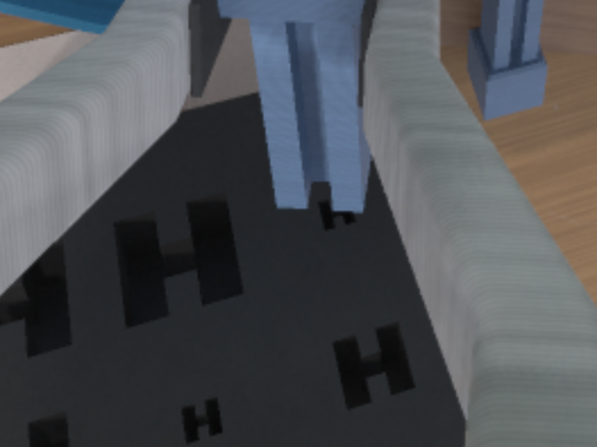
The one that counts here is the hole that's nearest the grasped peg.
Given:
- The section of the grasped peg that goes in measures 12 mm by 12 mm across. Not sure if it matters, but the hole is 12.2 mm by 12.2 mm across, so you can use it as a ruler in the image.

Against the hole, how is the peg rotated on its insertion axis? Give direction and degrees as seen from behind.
Clockwise 21°
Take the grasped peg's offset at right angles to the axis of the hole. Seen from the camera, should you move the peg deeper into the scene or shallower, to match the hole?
Shallower
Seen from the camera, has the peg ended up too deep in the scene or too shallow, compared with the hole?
Too deep
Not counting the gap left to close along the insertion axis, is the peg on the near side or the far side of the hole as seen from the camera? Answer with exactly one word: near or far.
far
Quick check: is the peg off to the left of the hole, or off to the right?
It's off to the left.
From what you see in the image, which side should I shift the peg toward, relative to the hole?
The right
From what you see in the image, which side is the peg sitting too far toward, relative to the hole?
The left
